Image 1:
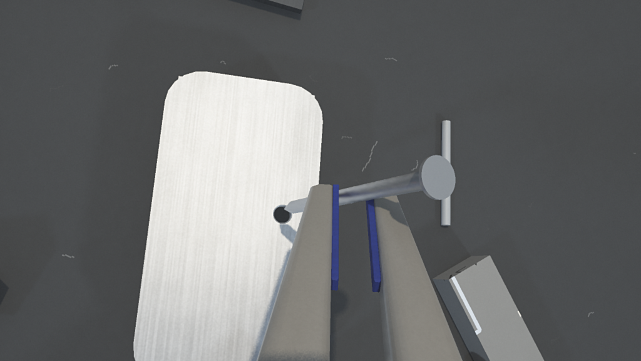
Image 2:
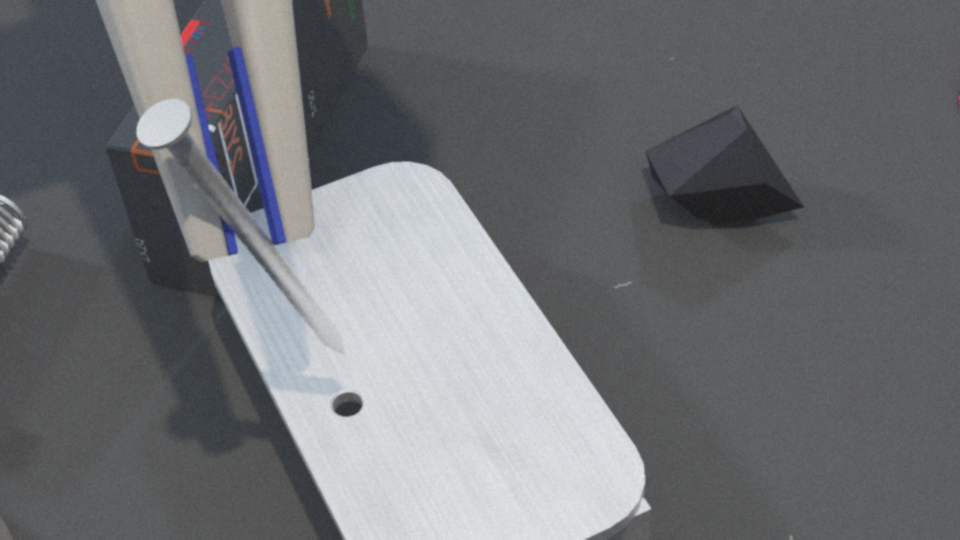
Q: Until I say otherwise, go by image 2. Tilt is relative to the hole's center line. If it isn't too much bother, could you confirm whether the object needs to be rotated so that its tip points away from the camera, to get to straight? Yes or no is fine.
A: No

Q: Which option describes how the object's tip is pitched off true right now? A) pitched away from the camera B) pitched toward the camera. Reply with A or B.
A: A

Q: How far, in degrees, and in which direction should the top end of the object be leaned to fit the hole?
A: 16° to the right

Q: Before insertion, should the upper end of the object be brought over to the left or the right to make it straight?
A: right

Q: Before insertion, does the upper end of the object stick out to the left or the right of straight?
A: left

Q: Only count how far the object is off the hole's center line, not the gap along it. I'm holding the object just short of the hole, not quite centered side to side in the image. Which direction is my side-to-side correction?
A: Leftward.
